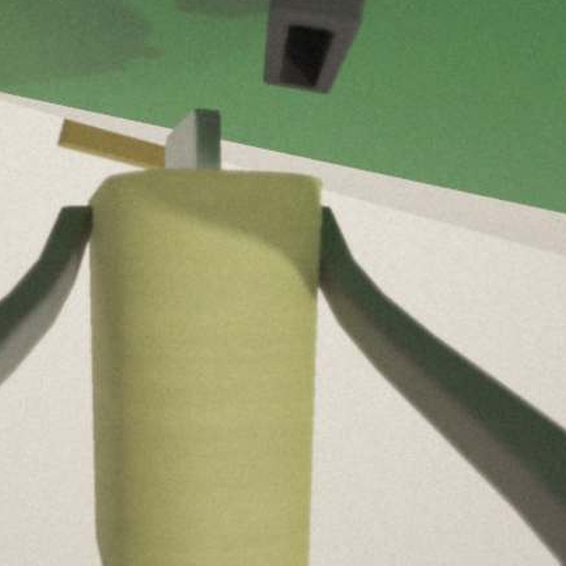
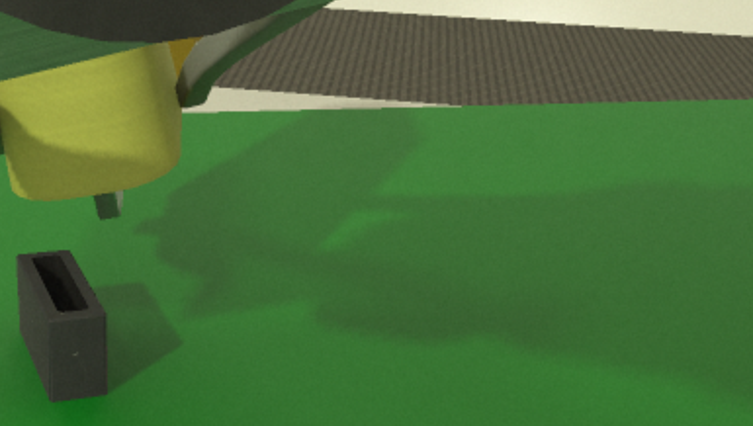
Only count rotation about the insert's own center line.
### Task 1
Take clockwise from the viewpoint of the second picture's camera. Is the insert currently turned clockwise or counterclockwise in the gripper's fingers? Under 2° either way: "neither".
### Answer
Clockwise
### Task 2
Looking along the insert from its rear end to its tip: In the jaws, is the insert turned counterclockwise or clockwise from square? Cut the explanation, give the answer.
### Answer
Clockwise
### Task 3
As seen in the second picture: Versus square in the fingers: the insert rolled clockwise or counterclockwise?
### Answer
Clockwise
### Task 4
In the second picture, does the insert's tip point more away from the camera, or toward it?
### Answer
Away
